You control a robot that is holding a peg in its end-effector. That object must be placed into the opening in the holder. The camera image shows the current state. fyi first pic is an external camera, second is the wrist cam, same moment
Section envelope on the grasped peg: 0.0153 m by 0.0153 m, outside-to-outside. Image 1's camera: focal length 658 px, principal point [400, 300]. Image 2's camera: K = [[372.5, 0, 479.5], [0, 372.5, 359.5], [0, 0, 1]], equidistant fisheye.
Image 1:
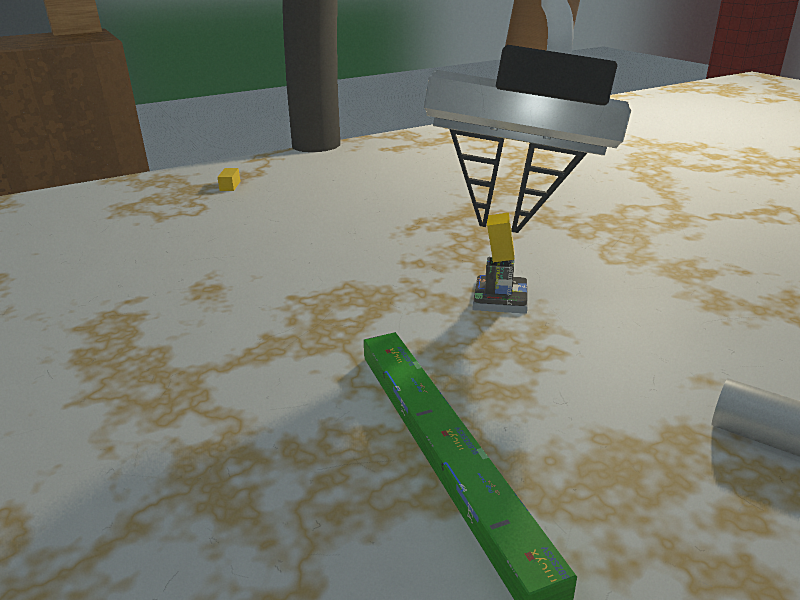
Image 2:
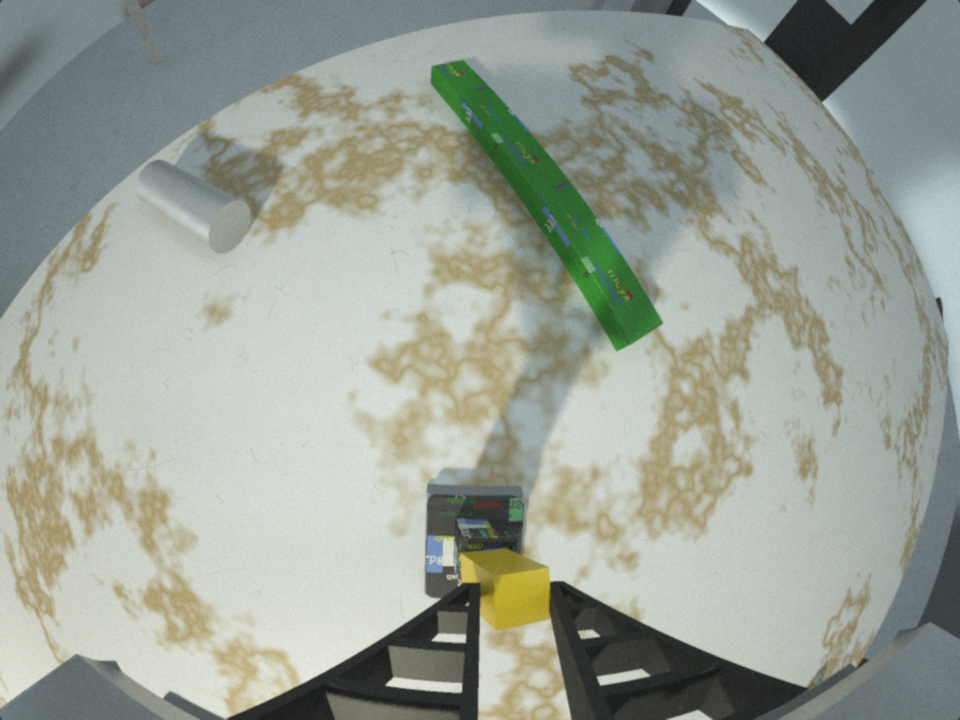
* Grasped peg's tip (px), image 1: [503, 255]
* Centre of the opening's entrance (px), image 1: [500, 261]
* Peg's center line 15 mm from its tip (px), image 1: [500, 237]
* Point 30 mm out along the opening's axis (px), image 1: [502, 221]
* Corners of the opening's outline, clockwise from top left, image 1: [489, 257], [511, 258], [511, 266], [488, 265]
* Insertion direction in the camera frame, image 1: [0.01, 0.91, 0.42]
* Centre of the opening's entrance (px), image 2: [488, 563]
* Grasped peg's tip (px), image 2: [484, 572]
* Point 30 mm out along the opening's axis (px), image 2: [507, 606]
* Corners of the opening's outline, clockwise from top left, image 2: [465, 541], [513, 541], [510, 582], [463, 583]
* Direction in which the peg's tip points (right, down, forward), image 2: [-0.32, 0.28, 0.90]
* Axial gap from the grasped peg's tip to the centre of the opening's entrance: 4.4 mm
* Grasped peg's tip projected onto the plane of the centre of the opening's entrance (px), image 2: [482, 567]
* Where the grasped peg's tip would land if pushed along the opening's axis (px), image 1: [503, 261]

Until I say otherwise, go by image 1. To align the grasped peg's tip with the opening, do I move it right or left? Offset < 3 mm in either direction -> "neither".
neither

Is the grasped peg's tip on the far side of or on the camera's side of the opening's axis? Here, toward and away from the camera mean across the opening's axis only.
Far side

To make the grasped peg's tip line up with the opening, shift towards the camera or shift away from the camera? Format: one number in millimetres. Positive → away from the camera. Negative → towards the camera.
-1.6

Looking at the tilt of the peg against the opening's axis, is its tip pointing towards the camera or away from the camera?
Away

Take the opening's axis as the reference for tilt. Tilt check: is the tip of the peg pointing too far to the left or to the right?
right

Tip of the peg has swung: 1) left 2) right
2

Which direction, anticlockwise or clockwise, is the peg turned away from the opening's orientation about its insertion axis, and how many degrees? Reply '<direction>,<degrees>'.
anticlockwise,2

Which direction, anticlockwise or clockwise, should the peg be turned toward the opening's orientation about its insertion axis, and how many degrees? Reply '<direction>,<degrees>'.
clockwise,2

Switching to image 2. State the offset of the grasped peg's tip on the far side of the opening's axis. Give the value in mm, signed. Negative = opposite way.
0.7

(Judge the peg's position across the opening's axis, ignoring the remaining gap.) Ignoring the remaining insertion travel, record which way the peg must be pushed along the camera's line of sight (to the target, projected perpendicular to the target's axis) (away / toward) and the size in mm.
Toward, 0.7 mm

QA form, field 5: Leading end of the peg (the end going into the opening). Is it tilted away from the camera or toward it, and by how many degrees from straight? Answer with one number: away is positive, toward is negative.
5°

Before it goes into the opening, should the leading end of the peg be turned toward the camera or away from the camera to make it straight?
toward
